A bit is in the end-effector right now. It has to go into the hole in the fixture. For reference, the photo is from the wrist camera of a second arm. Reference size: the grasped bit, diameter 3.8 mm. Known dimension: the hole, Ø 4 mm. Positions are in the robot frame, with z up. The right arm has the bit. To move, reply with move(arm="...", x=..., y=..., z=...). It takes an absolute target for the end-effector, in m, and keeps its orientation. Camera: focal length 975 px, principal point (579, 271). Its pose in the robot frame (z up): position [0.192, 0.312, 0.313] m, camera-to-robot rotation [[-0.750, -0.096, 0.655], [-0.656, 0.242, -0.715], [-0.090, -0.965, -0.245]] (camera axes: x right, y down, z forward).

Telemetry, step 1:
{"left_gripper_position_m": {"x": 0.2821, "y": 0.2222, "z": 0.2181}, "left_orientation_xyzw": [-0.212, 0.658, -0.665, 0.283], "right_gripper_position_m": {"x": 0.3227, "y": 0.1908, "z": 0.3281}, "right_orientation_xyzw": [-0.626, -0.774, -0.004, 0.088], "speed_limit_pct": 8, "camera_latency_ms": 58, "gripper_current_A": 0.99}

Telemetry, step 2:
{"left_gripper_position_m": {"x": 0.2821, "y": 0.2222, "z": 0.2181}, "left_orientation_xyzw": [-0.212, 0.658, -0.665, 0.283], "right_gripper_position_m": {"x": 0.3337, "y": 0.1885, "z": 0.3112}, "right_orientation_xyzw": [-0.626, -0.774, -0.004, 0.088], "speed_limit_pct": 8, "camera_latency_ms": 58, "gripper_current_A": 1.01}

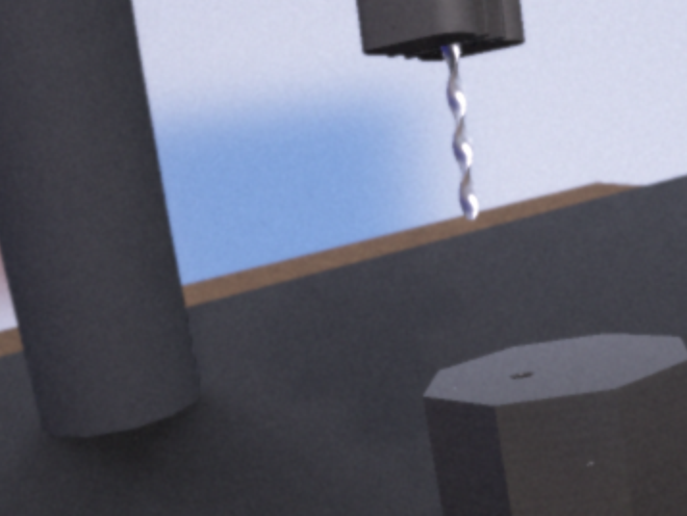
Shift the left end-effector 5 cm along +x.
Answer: move(arm="left", x=0.3321, y=0.2222, z=0.2181)
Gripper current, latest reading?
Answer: 1.01 A
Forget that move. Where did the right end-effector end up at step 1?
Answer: {"x": 0.3227, "y": 0.1908, "z": 0.3281}
